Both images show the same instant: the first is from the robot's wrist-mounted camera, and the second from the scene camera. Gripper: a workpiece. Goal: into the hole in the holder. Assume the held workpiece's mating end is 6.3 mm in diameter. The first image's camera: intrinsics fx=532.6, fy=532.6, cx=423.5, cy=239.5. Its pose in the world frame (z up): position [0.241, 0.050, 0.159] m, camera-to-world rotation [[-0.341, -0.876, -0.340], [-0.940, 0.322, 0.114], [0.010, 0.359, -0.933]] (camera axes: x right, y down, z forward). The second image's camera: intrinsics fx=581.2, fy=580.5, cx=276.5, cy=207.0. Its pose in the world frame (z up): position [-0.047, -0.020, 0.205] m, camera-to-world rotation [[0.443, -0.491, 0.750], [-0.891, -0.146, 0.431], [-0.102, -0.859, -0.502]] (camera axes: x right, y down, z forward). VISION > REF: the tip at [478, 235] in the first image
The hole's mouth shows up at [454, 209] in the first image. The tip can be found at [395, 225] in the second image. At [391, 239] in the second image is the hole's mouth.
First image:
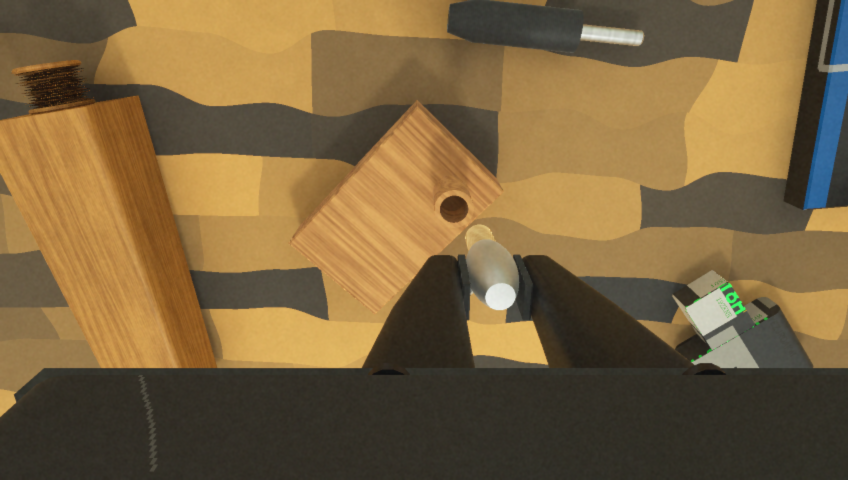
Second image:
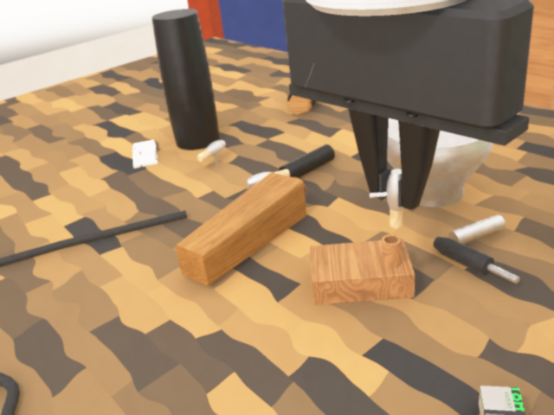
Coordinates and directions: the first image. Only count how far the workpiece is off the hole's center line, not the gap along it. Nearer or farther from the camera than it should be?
farther
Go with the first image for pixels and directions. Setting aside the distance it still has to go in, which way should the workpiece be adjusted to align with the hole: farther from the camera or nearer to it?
Nearer
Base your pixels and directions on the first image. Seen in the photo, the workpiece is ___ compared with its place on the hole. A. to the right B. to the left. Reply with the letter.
A
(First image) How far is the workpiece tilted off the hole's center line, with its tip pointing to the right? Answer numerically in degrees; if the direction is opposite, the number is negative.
-1
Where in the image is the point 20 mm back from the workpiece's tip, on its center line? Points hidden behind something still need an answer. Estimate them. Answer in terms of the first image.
[491, 271]
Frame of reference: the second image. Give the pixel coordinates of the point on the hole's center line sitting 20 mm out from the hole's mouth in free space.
[391, 206]
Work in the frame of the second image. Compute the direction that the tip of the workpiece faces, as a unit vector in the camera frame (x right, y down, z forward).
[0.09, 0.85, 0.52]
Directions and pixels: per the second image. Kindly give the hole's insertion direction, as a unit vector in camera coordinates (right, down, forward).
[0.10, 0.86, 0.50]
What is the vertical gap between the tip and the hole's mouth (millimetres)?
11.8
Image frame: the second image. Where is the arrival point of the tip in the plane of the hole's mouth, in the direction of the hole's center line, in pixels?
[395, 245]
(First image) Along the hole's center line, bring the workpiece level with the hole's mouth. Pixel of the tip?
[473, 219]
